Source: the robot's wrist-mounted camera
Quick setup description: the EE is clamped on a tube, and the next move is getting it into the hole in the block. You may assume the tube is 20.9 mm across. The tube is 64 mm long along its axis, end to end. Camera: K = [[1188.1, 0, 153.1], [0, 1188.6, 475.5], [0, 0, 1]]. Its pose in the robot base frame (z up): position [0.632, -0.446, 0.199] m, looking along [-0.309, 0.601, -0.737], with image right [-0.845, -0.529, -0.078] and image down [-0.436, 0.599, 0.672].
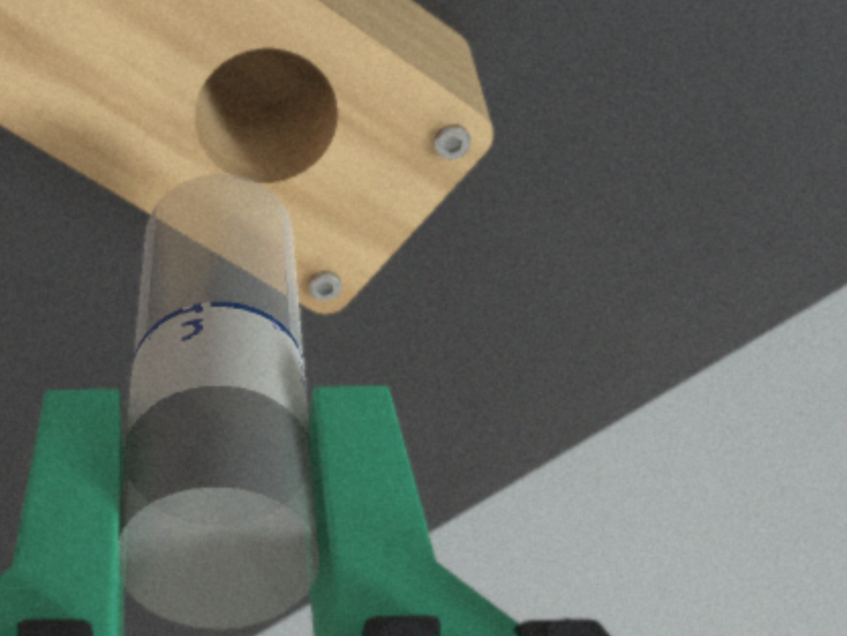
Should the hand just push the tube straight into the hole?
Not yet. Move the tube 6 mm to the right and 8 mm nearer to the camera. Then slide it straight in.
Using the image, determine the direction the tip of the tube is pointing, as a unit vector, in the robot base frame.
[0.03, 0.02, -1.00]
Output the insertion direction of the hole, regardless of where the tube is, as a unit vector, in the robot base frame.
[0.00, 0.00, -1.00]
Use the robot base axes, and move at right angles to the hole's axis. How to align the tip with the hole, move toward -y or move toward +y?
-y
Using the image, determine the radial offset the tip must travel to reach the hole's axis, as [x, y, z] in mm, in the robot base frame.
[-0.9, -9.9, 0.0]
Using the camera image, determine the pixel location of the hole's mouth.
[265, 118]
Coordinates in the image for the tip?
[218, 237]
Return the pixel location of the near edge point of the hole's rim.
[269, 48]
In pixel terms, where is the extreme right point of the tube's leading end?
[285, 238]
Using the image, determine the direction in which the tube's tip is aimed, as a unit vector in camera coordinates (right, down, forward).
[0.04, -0.67, 0.74]
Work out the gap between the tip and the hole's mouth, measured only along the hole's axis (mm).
21
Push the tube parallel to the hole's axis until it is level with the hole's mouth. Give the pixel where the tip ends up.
[224, 164]
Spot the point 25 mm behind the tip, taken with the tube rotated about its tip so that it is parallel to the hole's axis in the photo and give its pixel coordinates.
[211, 340]
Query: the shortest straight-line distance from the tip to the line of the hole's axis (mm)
10
